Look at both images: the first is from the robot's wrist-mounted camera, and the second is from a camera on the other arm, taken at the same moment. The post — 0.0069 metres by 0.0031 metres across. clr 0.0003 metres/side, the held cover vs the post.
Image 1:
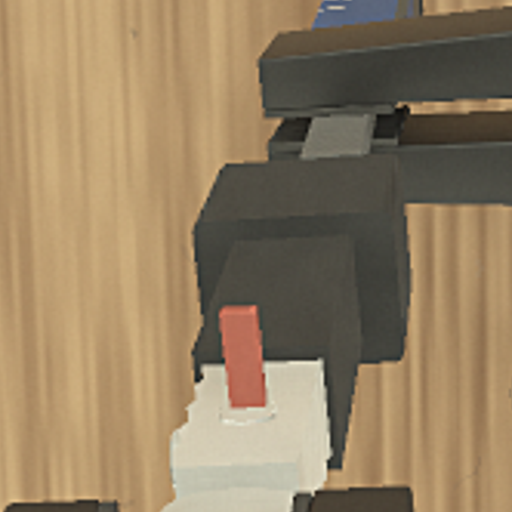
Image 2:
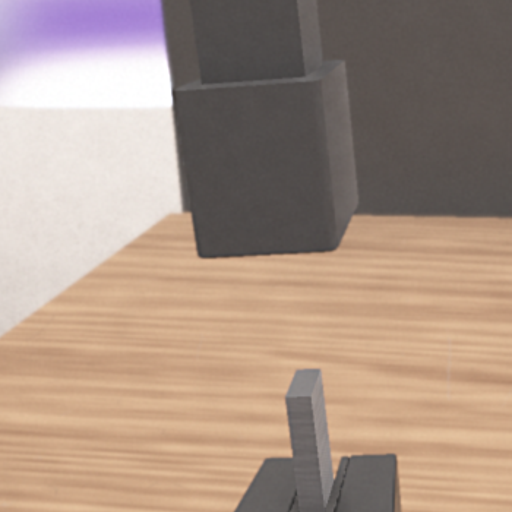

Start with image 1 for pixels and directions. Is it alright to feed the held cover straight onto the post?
Yes. It's lined up and straight, so guide it straight on.
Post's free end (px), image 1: [331, 168]
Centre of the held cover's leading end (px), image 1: [316, 226]
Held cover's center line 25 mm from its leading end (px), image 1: [289, 325]
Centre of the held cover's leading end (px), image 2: [284, 228]
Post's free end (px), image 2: [303, 382]
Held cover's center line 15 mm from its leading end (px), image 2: [268, 96]
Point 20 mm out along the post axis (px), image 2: [283, 220]
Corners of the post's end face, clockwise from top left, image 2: [296, 369], [321, 368], [311, 396], [284, 397]
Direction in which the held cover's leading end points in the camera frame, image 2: [0.08, 0.96, 0.25]
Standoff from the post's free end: 19.0 mm
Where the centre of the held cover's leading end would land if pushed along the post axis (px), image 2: [303, 382]
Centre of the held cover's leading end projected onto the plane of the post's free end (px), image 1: [331, 168]
